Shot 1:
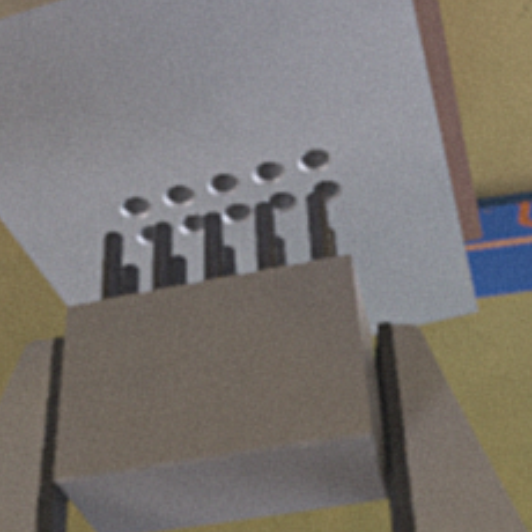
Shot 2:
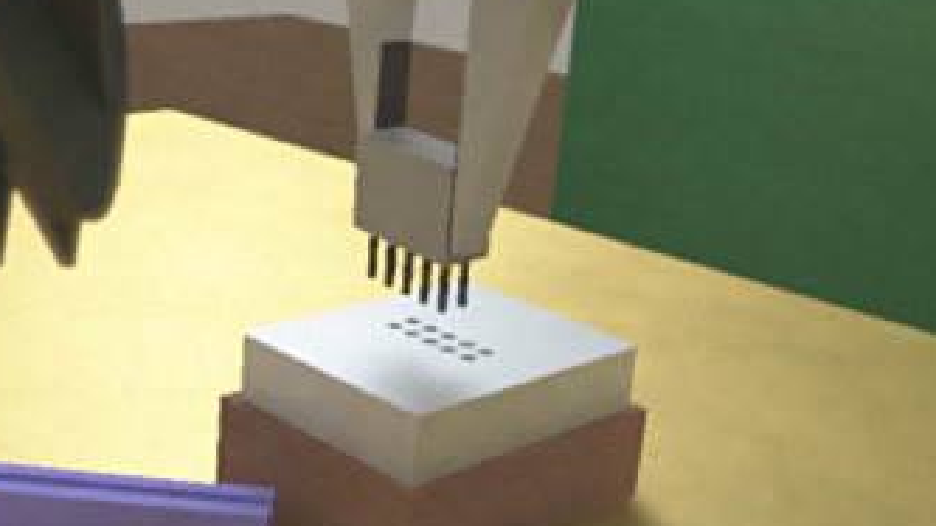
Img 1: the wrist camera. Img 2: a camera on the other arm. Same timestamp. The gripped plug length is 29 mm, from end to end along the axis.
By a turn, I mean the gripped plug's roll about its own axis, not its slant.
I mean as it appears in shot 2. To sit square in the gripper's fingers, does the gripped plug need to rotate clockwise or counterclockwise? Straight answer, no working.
Clockwise
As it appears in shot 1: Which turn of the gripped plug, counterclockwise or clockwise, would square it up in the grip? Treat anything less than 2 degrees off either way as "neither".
Clockwise
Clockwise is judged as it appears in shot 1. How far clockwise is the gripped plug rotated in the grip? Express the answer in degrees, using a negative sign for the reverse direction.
-11.1
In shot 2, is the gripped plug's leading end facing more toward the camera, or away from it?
Away
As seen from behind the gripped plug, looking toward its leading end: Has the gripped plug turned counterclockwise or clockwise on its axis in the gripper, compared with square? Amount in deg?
Counterclockwise, 11.1 degrees
